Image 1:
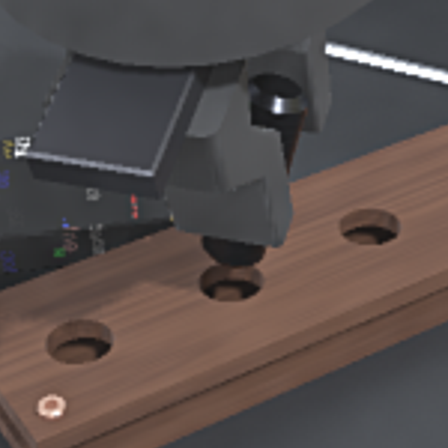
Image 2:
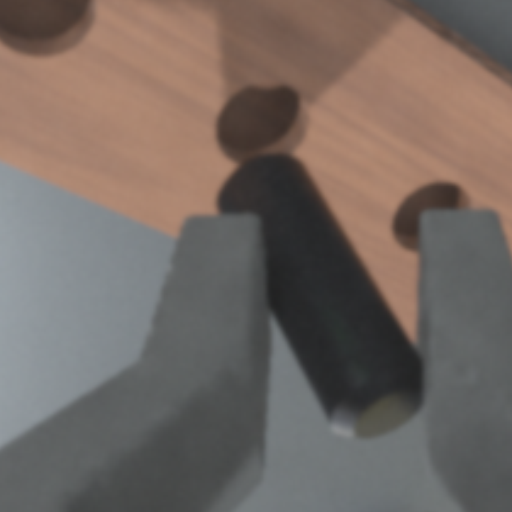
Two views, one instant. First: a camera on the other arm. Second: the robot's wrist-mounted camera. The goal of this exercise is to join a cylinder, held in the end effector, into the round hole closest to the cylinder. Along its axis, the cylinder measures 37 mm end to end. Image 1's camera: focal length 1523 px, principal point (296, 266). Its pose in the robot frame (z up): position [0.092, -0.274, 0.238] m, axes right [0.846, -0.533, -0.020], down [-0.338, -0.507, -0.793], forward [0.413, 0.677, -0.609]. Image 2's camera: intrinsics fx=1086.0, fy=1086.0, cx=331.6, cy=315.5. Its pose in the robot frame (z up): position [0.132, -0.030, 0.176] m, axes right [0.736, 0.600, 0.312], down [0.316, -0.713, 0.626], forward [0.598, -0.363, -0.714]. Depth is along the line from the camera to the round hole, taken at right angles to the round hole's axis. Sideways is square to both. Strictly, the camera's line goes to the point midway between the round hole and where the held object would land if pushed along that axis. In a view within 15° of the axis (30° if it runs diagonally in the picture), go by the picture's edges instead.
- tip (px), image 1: (230, 254)
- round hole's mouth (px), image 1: (231, 281)
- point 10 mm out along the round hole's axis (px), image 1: (228, 239)
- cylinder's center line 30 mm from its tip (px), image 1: (268, 118)
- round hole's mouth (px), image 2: (262, 126)
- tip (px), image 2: (256, 179)
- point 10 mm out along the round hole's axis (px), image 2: (284, 166)
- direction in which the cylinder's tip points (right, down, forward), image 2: [-0.43, -0.75, 0.50]
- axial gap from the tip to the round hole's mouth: 9.4 mm
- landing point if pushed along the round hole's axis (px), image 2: (237, 141)
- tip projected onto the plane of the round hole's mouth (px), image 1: (233, 293)
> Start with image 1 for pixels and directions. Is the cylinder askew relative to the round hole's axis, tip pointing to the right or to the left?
left
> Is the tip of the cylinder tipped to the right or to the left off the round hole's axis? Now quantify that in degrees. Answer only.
left, 16°
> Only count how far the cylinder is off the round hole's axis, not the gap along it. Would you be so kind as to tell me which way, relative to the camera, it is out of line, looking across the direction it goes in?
Toward the camera
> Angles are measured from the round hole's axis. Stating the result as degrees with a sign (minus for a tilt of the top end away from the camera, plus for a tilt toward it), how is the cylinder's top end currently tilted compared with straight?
-2°
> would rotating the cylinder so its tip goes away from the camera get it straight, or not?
yes
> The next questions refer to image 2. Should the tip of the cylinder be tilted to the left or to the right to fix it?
The tip should be tilted to the right.
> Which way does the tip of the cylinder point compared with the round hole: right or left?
Left
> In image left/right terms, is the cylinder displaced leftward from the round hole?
Yes
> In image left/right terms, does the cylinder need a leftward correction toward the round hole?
No
